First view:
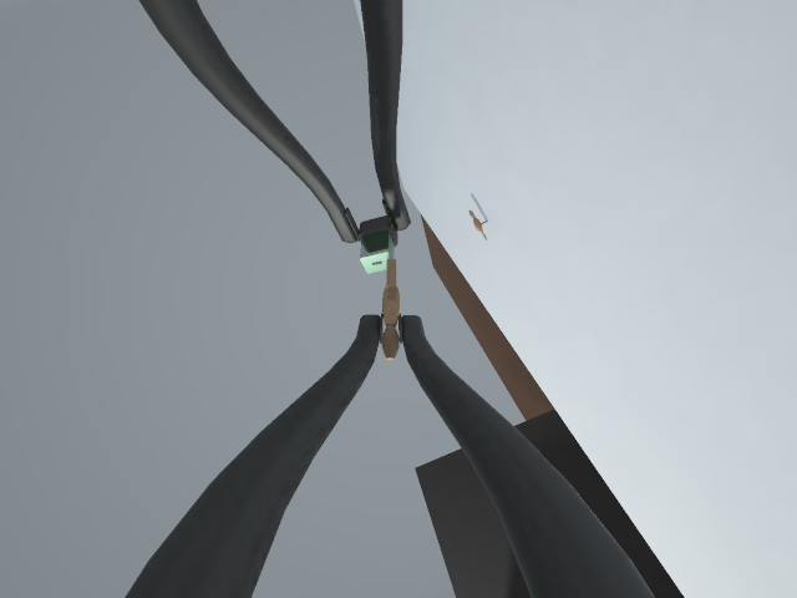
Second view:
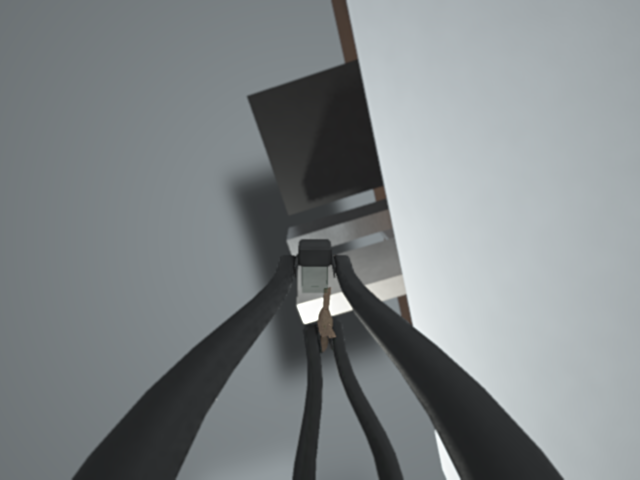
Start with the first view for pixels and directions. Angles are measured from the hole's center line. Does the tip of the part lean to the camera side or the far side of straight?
It leans to the camera side, by 6°.
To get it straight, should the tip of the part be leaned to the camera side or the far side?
Lean it 6° to the far side.
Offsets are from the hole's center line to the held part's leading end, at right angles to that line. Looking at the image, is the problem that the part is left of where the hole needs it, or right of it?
It's right of it.
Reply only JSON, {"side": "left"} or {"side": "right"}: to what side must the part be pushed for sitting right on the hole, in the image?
{"side": "left"}
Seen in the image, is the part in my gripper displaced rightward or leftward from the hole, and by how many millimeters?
Rightward, 6.0 mm
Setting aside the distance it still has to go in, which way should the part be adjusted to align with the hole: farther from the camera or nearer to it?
Farther
